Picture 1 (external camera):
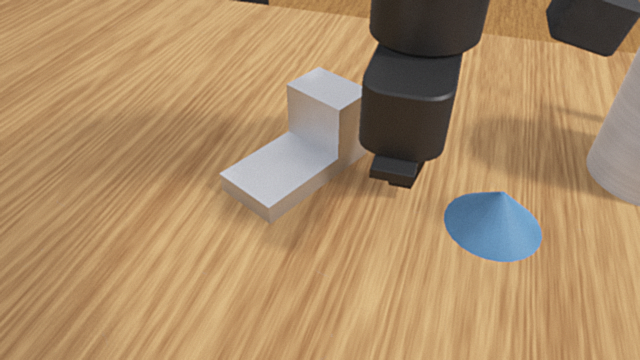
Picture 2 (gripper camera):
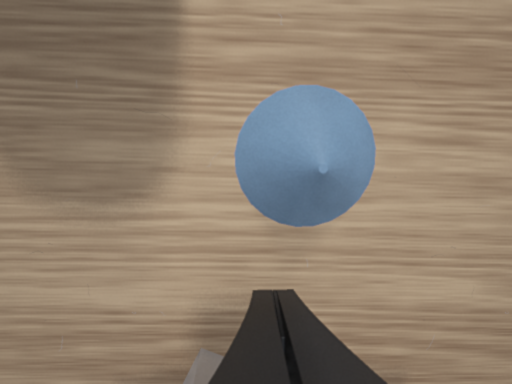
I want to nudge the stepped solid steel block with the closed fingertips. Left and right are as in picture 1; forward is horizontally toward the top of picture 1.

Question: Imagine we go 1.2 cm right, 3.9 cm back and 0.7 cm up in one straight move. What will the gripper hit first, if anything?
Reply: Nothing
